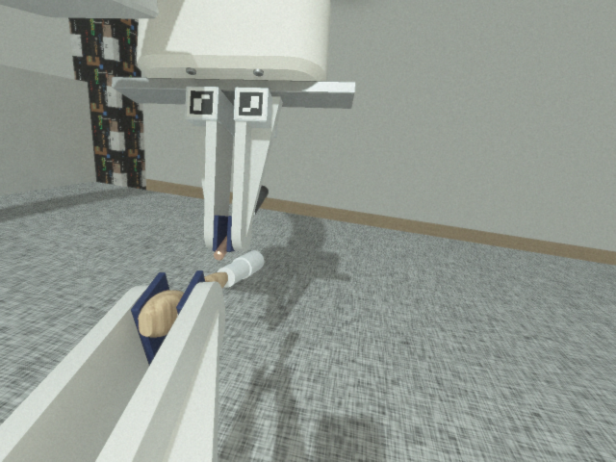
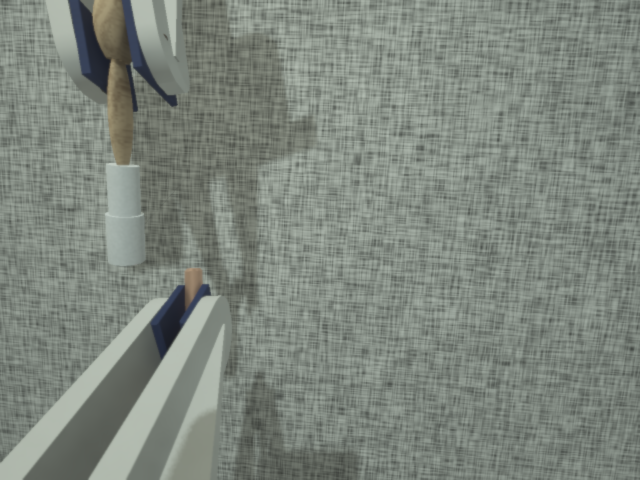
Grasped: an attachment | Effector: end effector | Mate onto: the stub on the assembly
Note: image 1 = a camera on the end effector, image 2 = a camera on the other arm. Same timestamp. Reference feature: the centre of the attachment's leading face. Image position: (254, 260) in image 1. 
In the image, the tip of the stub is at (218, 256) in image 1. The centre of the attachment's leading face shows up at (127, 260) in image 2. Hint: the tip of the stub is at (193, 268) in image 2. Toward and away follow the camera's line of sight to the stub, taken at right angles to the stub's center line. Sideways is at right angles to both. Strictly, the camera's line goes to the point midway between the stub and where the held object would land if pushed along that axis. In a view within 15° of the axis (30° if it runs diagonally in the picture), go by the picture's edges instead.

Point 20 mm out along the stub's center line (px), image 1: (202, 280)
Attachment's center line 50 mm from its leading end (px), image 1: (194, 295)
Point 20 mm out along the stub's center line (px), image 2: (192, 205)
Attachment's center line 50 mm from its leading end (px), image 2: (119, 87)
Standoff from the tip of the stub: 3.2 mm
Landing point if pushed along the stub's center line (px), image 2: (127, 271)
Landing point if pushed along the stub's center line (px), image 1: (256, 257)
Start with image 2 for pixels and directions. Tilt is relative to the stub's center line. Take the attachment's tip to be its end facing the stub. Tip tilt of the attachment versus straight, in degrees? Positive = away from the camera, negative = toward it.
+19.8°
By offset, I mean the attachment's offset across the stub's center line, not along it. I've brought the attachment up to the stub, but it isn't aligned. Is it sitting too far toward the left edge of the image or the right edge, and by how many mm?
The left edge, 18.4 mm
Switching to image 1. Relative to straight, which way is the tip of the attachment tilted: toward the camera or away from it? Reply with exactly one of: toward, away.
away
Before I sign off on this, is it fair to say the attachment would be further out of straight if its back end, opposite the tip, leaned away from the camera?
No
